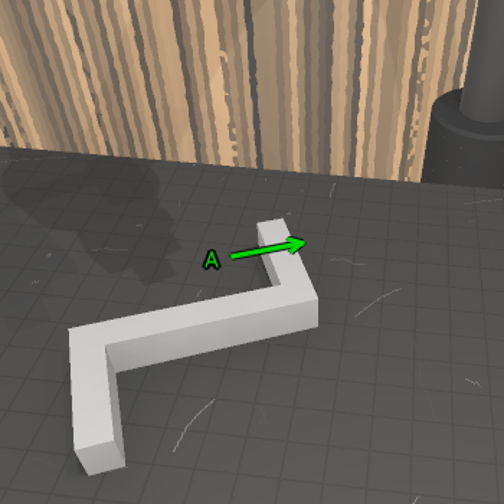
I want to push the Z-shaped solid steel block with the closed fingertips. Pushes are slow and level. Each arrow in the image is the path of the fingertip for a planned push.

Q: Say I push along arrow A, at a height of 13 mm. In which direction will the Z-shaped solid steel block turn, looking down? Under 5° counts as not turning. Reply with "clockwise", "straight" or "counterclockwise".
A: clockwise
